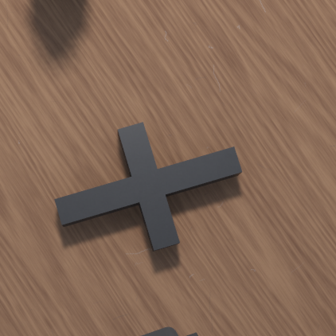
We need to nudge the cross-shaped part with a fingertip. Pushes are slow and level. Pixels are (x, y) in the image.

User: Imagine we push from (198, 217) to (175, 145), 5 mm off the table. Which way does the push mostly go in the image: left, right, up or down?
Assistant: up

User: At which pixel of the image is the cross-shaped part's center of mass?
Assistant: (147, 187)

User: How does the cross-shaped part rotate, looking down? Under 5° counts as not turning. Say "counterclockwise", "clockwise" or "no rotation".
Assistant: counterclockwise
